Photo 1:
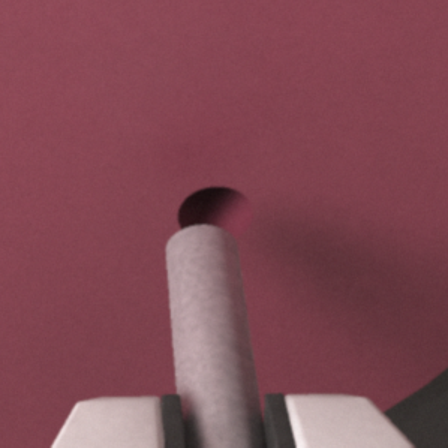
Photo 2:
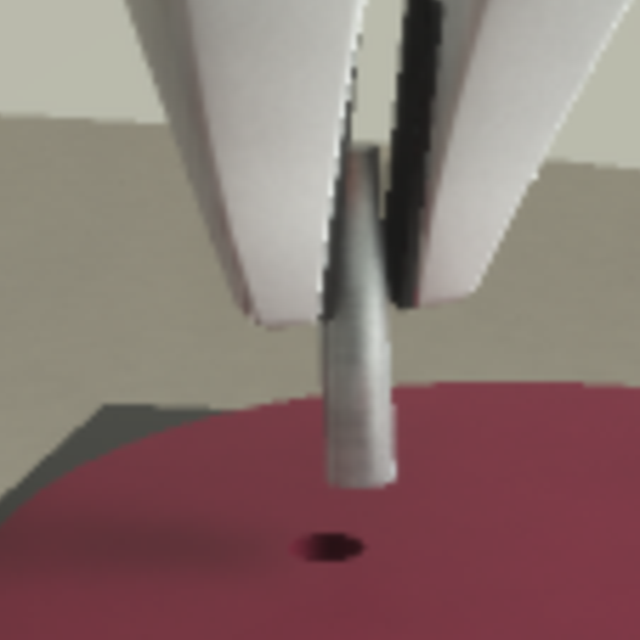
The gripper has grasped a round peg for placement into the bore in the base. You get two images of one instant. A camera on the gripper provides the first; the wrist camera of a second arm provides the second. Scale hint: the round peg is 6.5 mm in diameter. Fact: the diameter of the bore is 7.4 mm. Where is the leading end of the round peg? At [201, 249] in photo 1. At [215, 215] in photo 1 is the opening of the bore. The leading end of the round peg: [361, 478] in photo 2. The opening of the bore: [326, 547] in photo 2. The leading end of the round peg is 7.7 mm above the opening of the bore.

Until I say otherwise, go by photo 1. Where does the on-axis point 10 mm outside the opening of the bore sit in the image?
[227, 294]

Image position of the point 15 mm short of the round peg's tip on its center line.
[218, 402]

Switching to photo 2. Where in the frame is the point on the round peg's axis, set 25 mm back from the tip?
[347, 216]

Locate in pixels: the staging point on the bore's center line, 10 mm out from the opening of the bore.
[324, 450]

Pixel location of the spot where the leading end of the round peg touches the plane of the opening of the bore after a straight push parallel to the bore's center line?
[361, 554]

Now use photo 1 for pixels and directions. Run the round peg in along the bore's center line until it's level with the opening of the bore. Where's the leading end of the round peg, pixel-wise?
[194, 190]

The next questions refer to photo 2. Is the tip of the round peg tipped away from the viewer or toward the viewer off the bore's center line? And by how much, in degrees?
Toward, 5 deg

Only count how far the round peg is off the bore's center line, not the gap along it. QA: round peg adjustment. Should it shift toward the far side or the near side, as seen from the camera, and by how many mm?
Far side, 1.9 mm

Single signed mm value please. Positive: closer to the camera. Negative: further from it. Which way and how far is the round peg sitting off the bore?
1.9

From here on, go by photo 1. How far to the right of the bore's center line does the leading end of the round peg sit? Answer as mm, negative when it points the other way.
-1.7

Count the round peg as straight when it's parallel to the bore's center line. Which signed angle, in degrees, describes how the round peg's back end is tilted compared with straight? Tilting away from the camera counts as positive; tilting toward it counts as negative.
+5°

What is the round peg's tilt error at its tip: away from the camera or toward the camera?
The tip is off by 5° toward the camera.
